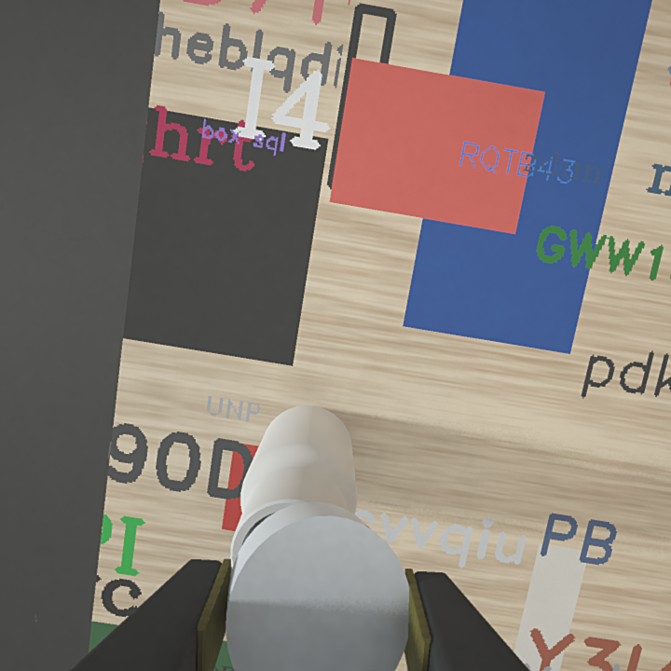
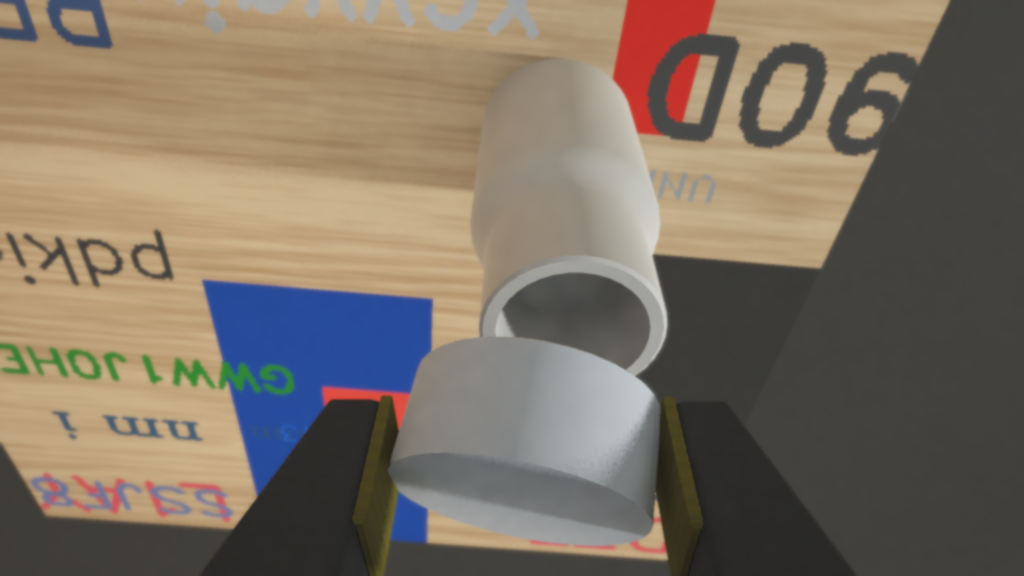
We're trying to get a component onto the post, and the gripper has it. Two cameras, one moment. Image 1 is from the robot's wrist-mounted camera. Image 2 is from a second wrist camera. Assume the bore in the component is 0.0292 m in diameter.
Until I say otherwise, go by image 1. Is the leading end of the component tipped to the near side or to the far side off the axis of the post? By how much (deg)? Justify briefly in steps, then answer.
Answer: Leading end at (310, 585)
10 mm back along its center line: (318, 604)
If it were straight, that would be at (307, 620)
The difference has a component of 15.0 px to the near side
At about 4.82 px/mm, that's 15.0 / 4.82 = 3.1 mm
Its rear end leans asin(3.1 / 10) = 18° that way, so its leading end points to the far side
Answer: far side, 18°
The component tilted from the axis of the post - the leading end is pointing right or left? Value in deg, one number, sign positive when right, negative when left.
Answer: -9
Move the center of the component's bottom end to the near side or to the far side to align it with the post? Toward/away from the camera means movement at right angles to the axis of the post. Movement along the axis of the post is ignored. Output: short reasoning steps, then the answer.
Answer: Image 1: leading end at (310, 585), post at (289, 557)
Image 2: leading end at (536, 398), post at (572, 333)
Let g be the gap along the axis, d the offset away from image 1's camera, and s the offset to the right in image 1
s ≈ 5.4 mm
In image 1 it looks 4.7 mm out along the axis: 0.55 g + 0.83 d - 0.03 s = 4.7
In image 2 it looks 8.6 mm out along the axis: 0.68 g - 0.73 d - 0.12 s = 8.6
Solving: g = 11.6 mm, d = -1.8 mm
Answer: far side
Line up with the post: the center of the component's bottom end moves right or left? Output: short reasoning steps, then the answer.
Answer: Leading end at (310, 585), post at (289, 557)
Gap along the axis ≈ 11.7 mm
Pushed straight on, it lands at (313, 552)
Its miss has a component of 22.9 px right
Scale that way ≈ 4.2 px/mm
Offset = 22.9 / 4.2 = 5.5 mm
Answer: left
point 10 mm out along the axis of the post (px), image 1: (285, 584)
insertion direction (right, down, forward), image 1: [0.00, -0.12, 0.99]
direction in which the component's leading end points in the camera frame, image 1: [-0.20, 0.17, 0.97]
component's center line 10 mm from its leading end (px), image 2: (523, 467)
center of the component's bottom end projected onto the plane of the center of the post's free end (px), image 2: (535, 340)
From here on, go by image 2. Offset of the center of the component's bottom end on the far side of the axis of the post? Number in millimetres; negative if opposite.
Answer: 1.1
